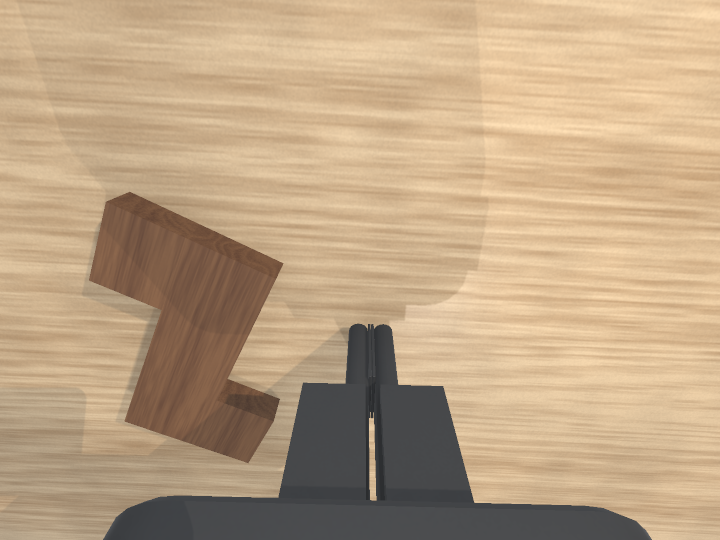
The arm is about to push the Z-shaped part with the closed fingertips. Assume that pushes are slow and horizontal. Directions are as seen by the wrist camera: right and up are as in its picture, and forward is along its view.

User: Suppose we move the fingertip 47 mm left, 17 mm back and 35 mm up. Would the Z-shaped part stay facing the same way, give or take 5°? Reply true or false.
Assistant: false

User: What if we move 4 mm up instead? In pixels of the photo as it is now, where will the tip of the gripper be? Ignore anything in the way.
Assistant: (370, 331)

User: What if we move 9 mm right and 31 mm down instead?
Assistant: (395, 428)

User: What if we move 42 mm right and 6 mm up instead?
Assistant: (486, 325)
